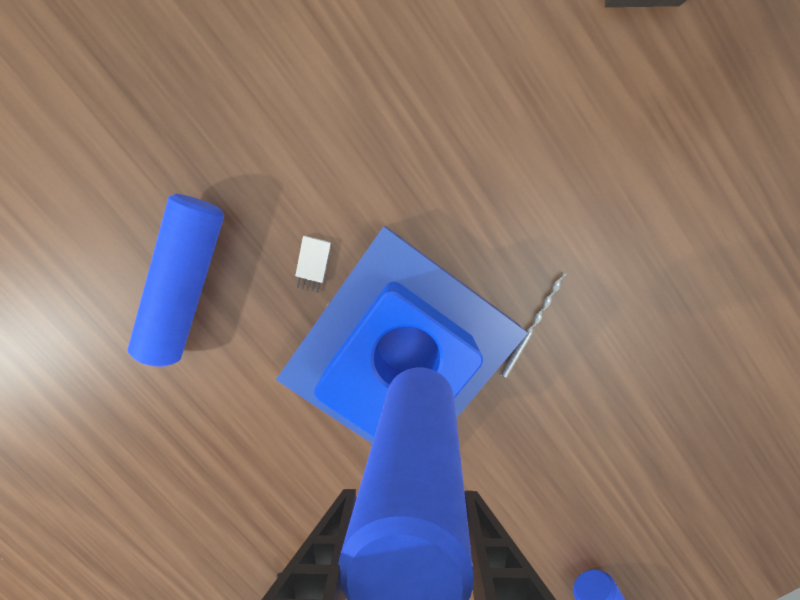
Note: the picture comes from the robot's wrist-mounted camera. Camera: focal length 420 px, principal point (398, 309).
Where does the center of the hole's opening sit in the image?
(406, 359)
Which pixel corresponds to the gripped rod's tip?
(420, 397)
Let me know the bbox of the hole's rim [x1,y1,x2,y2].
[373, 327, 440, 390]
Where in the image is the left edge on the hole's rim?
(373, 359)
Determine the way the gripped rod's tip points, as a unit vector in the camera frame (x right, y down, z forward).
[0.09, -0.19, 0.98]
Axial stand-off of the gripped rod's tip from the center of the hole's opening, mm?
26.3 mm
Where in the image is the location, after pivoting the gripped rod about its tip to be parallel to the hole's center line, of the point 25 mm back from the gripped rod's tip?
(422, 432)
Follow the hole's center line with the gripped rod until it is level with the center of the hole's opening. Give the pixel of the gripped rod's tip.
(419, 370)
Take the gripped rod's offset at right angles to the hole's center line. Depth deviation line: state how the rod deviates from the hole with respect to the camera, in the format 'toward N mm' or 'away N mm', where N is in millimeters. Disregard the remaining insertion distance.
away 5.0 mm
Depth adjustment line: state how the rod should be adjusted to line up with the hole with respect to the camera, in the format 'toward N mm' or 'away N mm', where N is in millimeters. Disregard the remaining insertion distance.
toward 5.0 mm
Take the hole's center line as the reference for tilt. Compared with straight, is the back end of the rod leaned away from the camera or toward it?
Toward the camera
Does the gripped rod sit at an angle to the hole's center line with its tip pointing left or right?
right
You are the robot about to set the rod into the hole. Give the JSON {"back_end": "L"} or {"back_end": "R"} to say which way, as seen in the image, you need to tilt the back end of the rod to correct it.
{"back_end": "R"}
